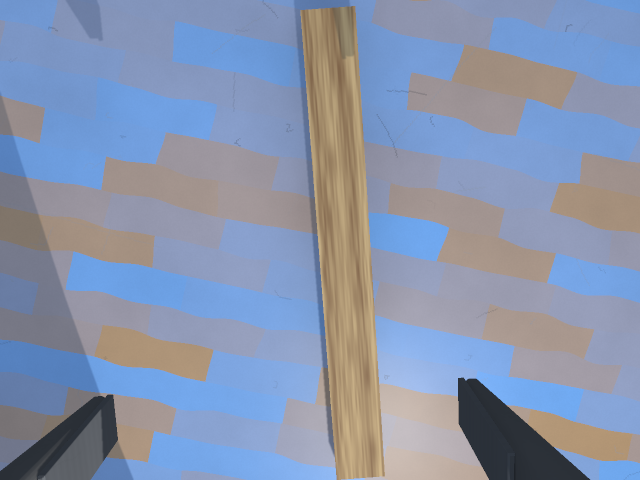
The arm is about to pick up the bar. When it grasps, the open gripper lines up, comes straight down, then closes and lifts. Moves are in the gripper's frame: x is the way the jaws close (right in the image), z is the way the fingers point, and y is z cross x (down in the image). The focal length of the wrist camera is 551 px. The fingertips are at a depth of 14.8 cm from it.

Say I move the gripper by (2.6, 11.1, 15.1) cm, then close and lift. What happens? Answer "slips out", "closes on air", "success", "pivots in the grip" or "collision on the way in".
success

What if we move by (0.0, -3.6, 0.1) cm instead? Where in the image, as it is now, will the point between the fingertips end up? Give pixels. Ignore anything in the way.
(280, 275)

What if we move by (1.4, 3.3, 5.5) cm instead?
(337, 424)

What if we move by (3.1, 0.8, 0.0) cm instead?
(401, 431)
